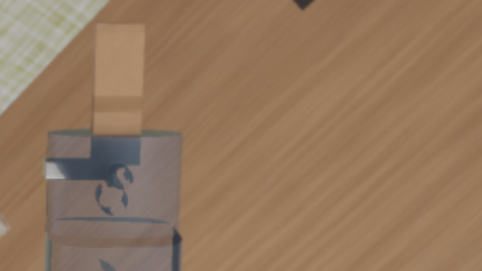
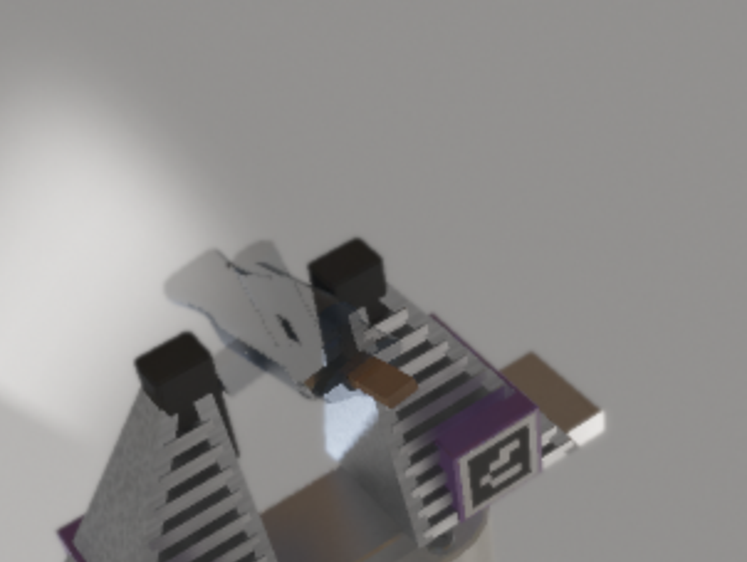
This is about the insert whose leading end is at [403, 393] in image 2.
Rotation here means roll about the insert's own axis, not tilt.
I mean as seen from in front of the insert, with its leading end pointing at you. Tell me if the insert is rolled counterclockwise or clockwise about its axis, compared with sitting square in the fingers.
Counterclockwise
